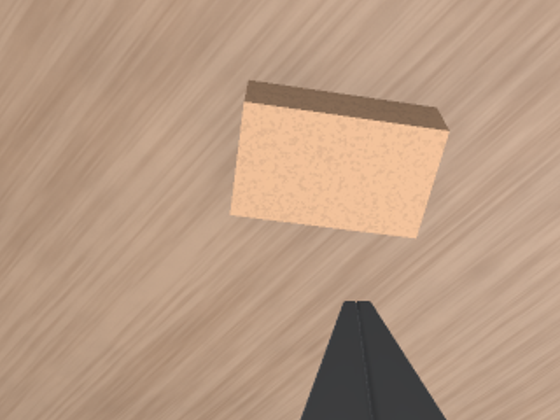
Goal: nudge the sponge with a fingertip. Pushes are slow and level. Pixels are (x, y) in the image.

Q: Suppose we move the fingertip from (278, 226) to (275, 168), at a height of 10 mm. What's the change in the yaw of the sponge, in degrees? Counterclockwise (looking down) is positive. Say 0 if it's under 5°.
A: -20

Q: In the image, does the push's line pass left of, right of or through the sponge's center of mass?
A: Left of it

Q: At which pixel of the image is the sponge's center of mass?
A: (334, 160)
